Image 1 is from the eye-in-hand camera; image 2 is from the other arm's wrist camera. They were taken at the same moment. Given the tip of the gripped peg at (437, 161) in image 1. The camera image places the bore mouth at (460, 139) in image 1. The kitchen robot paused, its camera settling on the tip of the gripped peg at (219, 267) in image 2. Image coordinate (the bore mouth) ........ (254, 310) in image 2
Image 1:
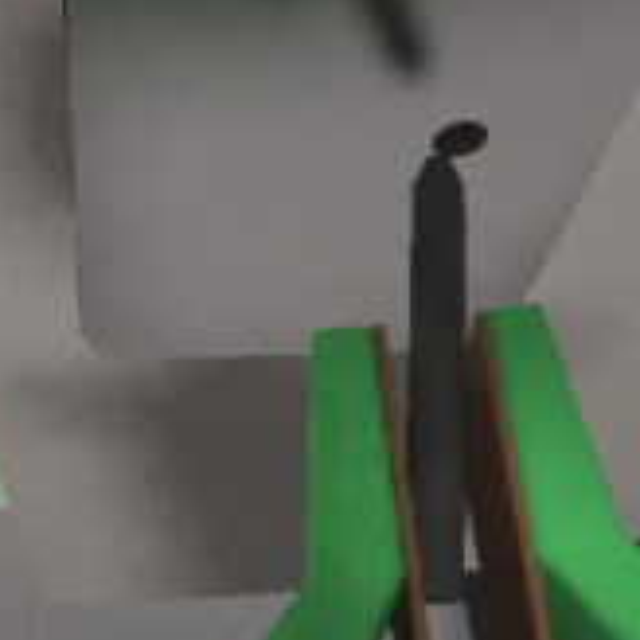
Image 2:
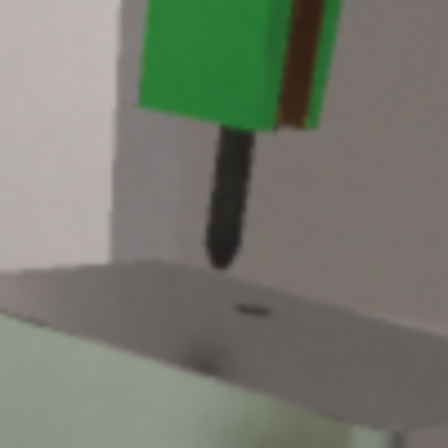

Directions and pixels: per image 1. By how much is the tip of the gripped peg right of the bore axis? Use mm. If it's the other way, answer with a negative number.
-2.3
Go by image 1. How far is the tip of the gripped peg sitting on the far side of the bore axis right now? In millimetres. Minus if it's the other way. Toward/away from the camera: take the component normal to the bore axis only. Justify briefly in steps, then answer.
Image 1: tip at (437, 161), bore at (460, 139)
Image 2: tip at (219, 267), bore at (254, 310)
Let g be the gap along the axis, d the offset away from image 1's camera, and s the offset to the right in image 1
s ≈ -2.3 mm
In image 1 it looks 1.3 mm out along the axis: 0.81 g + 0.59 d + 0.01 s = 1.3
In image 2 it looks -5.0 mm across the axis (right is positive): 0.97 d + 0.23 s = -5.0
Solving: g = 5.0 mm, d = -4.6 mm
Answer: -4.6
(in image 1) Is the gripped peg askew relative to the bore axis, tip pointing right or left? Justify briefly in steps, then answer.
Tip at (437, 161)
30 mm back along its center line: (434, 512)
If it were straight, that would be at (507, 500)
The difference has a component of 74.7 px left
At about 14.35 px/mm, that's 74.7 / 14.35 = 5.2 mm
Its tail end leans asin(5.2 / 30) = 10° that way, so its tip points right
Answer: right
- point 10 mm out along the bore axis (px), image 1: (482, 232)
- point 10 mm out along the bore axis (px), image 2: (266, 231)
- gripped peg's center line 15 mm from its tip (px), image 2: (235, 150)
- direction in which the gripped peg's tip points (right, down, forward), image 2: [-0.13, 0.93, 0.34]
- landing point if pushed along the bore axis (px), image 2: (213, 306)
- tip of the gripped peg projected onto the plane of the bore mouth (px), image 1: (427, 115)
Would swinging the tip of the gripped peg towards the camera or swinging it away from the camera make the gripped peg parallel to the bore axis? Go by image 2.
towards
